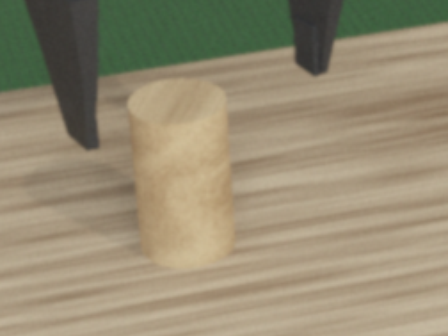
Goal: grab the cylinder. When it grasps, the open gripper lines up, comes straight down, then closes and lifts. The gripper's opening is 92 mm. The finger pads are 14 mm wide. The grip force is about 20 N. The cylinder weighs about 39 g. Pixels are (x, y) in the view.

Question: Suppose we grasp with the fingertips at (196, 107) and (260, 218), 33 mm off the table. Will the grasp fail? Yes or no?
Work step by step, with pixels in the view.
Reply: Way in: clear.
The fingers overlap it by 29 mm from their tips.
Width at the pads: 30 mm
Once gripped, the pads press on it about 5° from head-on.
Weight: about 39 g
Center of mass: (182, 173), 15 mm horizontally from the middle of where it's gripped
The pads can hold that.
Answer: No
